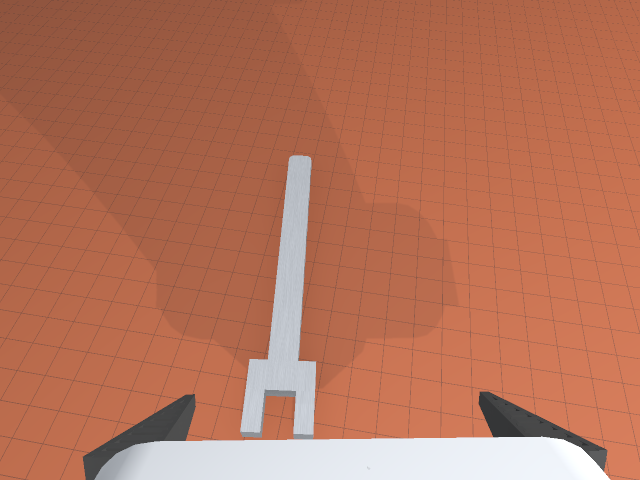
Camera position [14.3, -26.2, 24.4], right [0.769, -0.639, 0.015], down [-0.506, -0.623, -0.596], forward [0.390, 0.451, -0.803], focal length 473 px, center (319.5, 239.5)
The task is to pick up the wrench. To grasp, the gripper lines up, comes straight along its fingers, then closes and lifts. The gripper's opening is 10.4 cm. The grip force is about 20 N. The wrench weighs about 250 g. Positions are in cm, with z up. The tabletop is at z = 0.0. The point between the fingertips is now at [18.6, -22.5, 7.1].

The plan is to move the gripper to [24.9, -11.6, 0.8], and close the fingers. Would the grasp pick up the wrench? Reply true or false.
true

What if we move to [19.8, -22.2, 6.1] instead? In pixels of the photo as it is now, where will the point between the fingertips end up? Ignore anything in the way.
[355, 382]

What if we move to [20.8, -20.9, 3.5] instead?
[347, 367]

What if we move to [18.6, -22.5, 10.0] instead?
[342, 369]

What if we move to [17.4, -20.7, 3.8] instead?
[284, 410]
